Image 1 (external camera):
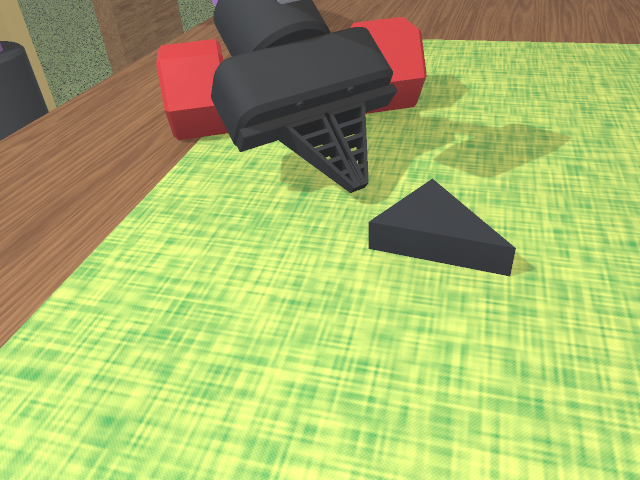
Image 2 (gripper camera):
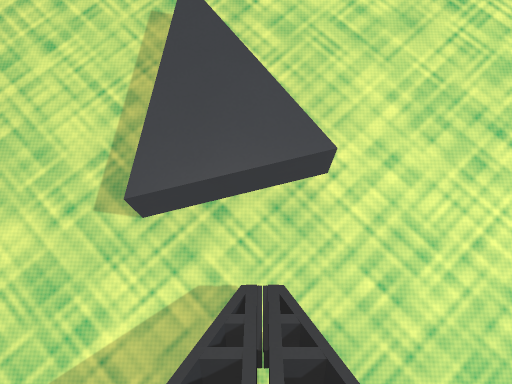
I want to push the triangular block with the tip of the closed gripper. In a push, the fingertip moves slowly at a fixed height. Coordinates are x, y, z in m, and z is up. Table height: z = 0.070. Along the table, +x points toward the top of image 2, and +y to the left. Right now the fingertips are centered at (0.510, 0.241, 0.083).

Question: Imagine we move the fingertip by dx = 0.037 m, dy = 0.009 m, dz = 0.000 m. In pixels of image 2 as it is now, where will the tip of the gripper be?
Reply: (230, 156)

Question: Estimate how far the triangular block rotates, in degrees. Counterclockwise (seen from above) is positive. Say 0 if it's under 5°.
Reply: 0

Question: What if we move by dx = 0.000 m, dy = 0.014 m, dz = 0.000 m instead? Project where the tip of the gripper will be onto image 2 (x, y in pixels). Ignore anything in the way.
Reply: (204, 294)

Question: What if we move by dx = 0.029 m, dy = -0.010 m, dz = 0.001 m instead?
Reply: (301, 182)

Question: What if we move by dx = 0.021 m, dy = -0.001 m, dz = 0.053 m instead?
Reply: (270, 103)
